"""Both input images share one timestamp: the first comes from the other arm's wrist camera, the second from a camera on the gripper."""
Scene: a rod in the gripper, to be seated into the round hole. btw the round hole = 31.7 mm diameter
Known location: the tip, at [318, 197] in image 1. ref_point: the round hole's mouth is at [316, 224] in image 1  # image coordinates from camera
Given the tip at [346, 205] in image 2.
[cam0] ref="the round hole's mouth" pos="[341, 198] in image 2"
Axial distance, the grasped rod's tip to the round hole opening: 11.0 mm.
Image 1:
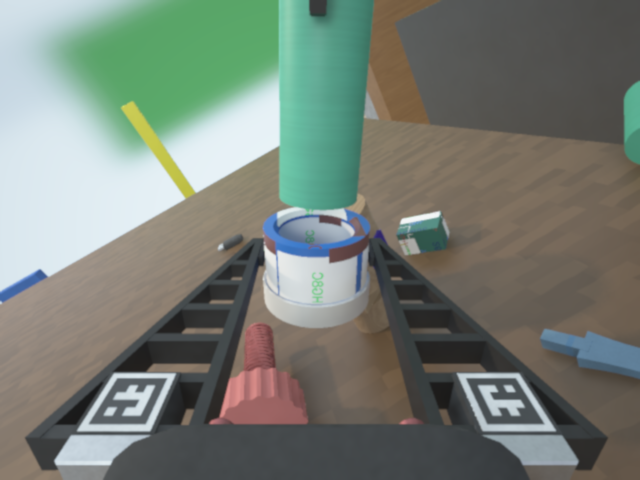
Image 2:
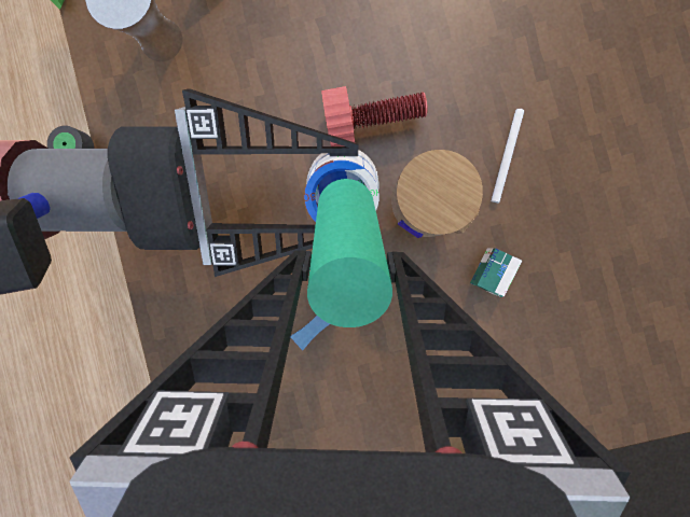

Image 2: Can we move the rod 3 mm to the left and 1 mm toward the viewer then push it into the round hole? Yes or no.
No. Swing the rod's tail end 2° toward the viewer, pivoting on its tip. Then make that move, and push it straight in.
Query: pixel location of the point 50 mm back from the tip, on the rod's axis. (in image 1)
[324, 61]
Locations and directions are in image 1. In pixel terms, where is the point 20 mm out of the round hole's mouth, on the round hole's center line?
[316, 177]
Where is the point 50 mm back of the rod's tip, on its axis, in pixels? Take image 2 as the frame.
[347, 247]
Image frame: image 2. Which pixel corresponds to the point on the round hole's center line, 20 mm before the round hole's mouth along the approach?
[340, 210]
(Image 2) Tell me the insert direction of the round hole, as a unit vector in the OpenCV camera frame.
[0.03, -0.44, 0.90]
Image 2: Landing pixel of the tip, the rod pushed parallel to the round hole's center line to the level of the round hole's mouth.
[346, 199]
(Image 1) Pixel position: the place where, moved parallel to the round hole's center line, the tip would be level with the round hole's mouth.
[318, 221]
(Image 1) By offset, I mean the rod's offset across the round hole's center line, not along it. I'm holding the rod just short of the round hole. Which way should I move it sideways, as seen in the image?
Left.
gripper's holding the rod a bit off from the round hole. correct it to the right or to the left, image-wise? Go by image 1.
to the left
